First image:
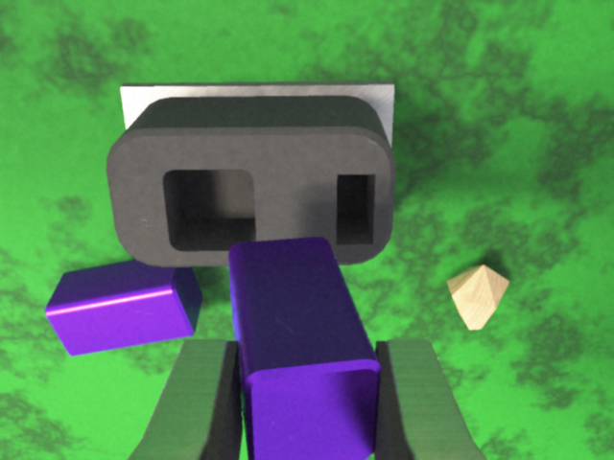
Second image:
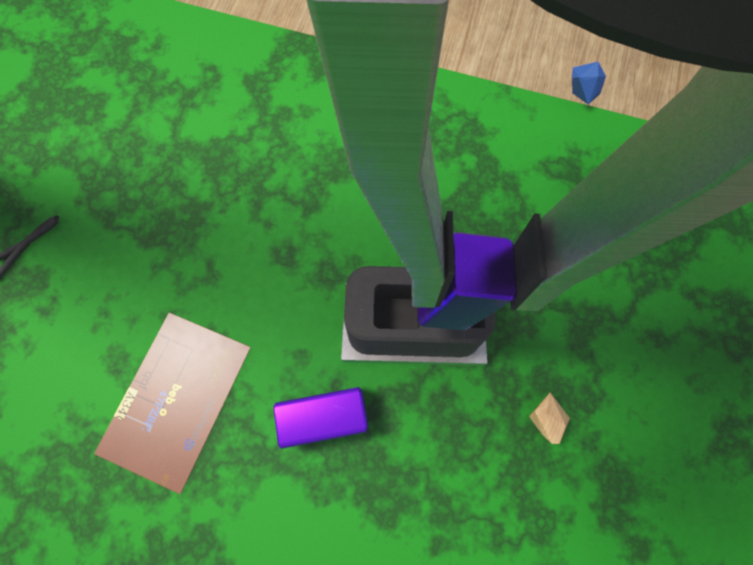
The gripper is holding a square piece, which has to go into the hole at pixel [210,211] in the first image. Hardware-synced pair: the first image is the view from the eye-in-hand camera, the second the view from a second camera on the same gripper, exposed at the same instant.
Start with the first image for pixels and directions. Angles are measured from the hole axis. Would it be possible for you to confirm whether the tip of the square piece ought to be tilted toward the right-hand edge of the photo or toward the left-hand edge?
It ought to be tilted toward the right-hand edge.
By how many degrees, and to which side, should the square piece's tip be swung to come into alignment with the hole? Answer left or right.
10 degrees, right
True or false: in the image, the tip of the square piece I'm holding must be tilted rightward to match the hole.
True
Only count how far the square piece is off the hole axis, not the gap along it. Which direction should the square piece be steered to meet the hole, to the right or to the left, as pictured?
It should be steered to the left.
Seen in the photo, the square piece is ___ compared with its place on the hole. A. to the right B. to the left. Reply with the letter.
A
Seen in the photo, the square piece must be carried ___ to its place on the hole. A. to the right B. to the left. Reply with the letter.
B
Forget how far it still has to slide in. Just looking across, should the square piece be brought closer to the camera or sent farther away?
closer
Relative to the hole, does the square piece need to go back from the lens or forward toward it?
Forward toward the lens, 2 mm.
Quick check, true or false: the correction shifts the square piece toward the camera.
True
